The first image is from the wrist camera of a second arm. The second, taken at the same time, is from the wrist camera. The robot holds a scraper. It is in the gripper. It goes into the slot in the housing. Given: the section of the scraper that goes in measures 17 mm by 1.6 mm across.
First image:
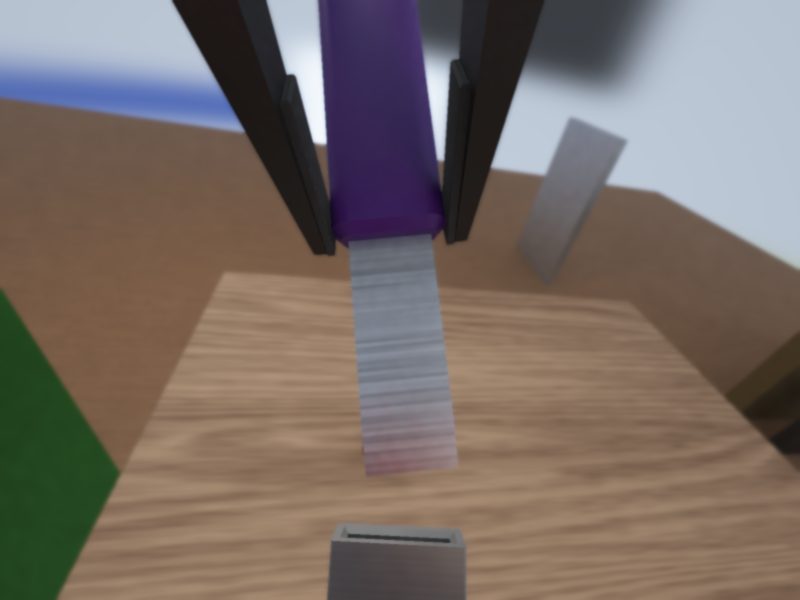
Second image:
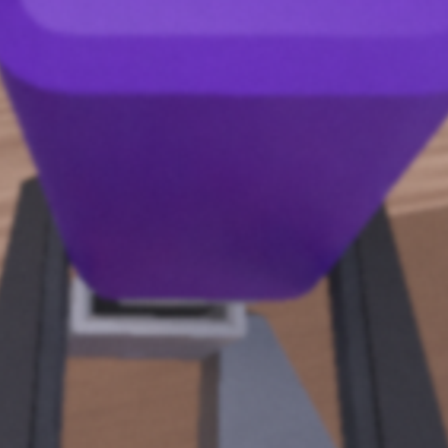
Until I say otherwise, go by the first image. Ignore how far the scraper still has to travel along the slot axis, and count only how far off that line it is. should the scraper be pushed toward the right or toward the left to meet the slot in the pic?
toward the left
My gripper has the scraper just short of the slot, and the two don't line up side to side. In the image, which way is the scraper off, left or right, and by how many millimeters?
Right, 2 mm
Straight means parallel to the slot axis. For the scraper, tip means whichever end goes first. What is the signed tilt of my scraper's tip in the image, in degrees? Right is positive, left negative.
8°
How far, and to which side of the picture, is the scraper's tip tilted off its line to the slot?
8° to the right
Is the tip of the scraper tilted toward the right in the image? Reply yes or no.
yes
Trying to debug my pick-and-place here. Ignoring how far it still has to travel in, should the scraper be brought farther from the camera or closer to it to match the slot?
Farther
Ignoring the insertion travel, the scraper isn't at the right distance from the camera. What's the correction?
Move it farther from the camera.
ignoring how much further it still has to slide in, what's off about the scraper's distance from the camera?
it's too close
